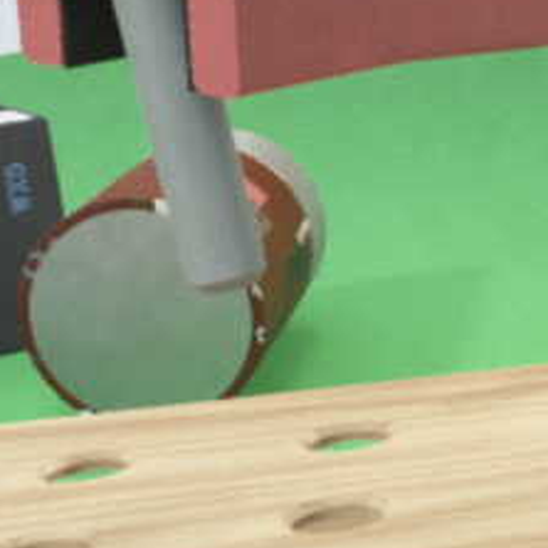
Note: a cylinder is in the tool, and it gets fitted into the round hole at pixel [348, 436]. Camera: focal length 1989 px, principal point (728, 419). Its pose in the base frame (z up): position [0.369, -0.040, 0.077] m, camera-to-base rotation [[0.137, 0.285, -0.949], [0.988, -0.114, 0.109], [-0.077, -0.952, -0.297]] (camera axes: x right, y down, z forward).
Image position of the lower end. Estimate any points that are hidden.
(230, 288)
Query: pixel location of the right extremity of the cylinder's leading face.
(256, 282)
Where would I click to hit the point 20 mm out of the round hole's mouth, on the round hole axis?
(322, 249)
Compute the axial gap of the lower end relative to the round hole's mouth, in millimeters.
18.5
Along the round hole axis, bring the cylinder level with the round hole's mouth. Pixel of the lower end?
(257, 466)
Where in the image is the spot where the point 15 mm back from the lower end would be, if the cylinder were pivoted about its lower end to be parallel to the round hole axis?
(206, 136)
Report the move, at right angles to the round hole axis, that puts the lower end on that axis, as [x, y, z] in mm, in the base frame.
[-7.1, 8.7, 0.0]
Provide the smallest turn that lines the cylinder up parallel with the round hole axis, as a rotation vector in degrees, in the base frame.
[-6, 5, 0]
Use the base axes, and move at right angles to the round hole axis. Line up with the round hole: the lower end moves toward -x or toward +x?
-x
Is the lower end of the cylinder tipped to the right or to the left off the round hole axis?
right
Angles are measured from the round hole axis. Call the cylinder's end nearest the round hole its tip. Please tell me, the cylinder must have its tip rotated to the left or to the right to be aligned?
To the left.
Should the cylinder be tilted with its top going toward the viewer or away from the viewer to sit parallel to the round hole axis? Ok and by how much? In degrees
6 degrees toward
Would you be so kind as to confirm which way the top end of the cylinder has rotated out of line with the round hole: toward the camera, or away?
Away
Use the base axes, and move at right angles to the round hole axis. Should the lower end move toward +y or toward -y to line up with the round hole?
+y
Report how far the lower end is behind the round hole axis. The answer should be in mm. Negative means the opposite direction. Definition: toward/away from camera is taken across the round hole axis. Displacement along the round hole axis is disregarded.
-6.1
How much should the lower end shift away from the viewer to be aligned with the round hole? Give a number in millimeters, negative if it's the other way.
+6.1
